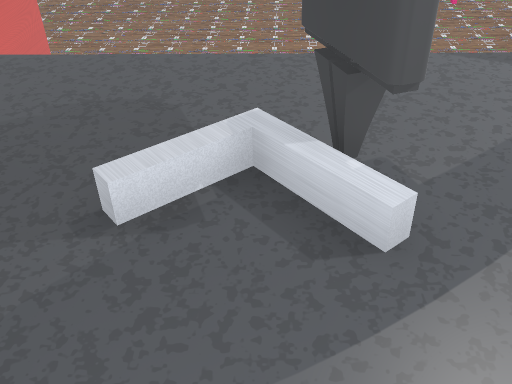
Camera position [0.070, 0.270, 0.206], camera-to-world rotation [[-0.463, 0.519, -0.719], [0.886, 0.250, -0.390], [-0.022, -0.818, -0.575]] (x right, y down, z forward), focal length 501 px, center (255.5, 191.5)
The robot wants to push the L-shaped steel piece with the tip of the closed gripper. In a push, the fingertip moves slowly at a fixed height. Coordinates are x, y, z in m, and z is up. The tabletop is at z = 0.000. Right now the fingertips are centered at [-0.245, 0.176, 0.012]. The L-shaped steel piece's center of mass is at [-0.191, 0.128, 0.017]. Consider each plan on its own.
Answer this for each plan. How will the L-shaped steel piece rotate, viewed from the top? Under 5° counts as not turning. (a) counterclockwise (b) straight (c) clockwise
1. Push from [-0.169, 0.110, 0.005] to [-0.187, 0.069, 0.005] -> c
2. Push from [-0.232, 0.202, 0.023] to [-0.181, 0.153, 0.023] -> c
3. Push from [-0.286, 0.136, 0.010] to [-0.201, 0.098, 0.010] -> a
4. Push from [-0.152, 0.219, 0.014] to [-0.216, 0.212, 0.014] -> a
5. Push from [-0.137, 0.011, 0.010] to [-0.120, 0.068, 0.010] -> a
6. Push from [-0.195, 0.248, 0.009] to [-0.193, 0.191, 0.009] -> c
